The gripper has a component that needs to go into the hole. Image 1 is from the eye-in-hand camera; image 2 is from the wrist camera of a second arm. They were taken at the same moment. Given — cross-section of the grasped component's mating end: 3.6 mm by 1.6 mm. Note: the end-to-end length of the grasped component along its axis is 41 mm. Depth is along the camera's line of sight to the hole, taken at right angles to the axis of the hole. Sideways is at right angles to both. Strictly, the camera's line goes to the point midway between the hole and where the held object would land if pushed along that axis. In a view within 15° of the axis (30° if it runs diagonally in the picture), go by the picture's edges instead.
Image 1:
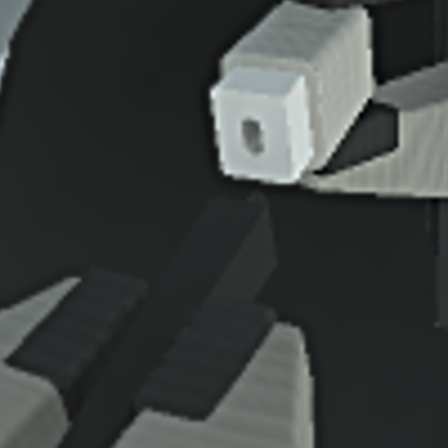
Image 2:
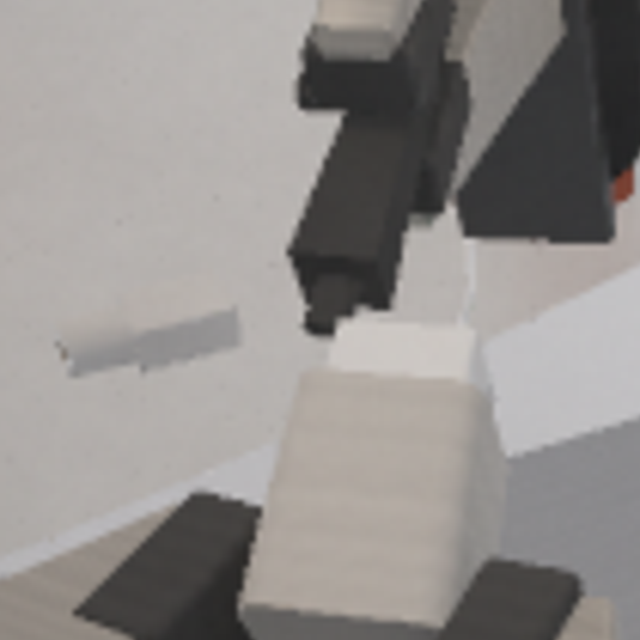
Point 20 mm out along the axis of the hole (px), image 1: (164, 240)
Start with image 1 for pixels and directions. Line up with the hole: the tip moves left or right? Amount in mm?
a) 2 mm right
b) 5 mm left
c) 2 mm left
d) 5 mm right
b
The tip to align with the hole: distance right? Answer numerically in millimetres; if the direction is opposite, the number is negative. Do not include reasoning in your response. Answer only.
-5
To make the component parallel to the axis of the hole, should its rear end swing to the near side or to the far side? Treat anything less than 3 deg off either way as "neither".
neither
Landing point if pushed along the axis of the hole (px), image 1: (266, 198)
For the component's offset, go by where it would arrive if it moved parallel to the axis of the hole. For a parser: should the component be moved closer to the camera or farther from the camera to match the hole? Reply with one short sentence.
It should be moved closer to the camera.
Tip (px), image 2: (325, 331)
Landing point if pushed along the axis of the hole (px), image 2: (320, 348)
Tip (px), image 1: (260, 205)
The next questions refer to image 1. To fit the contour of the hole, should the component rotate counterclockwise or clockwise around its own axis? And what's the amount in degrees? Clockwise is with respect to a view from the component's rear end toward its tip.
Can't tell exactly from this view: probably between 14 deg clockwise and 24 deg counterclockwise. I'd look again from closer, or from another side.
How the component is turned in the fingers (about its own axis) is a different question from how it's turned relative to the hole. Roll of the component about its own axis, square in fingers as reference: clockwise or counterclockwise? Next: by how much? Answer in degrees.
Unclear from this view: probably between 13 deg clockwise and 24 deg counterclockwise. I'd look again from closer, or from another side.
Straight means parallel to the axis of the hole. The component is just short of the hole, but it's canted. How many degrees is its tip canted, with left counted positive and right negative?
+2°
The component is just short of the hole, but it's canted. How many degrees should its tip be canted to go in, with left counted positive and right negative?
-2°
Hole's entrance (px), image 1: (252, 136)
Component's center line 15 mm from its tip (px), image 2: (368, 185)
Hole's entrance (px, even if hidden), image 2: (417, 361)
